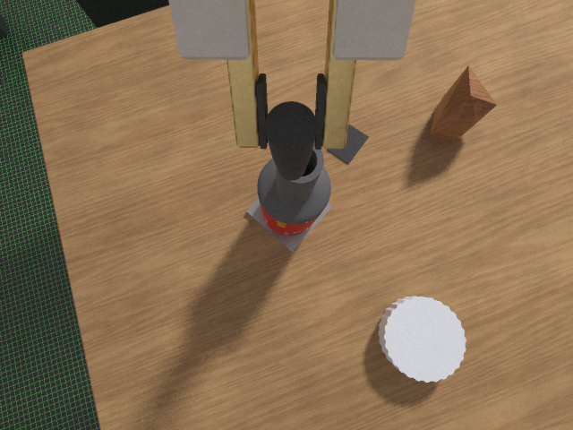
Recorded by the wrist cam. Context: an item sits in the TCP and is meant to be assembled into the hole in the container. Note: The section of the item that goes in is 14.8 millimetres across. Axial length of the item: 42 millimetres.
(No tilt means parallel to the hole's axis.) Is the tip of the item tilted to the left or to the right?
The tip is tilted to the right.

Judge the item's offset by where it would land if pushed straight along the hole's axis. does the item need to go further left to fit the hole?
no

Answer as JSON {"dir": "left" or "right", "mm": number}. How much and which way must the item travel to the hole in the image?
{"dir": "right", "mm": 3.1}

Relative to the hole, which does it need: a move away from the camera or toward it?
away

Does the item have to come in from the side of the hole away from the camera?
No

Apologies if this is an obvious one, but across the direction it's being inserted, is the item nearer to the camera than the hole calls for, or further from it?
nearer
